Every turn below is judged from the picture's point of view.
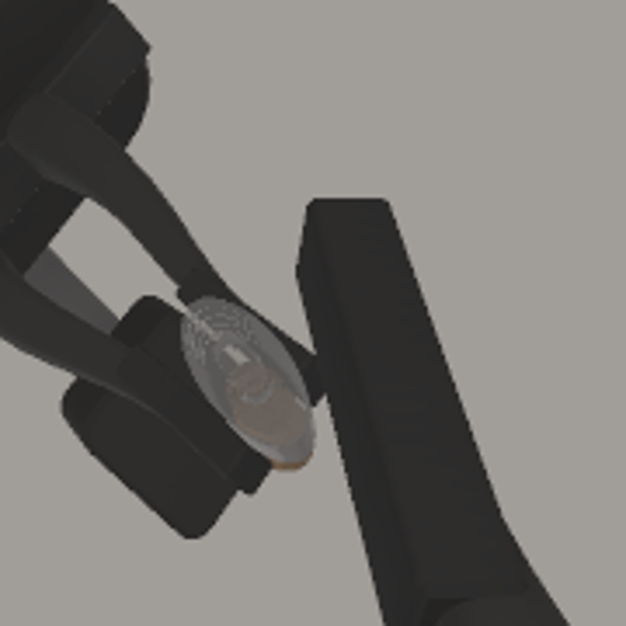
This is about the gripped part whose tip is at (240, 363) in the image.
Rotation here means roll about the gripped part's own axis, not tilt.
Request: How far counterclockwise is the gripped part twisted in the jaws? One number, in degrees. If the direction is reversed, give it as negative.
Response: -11
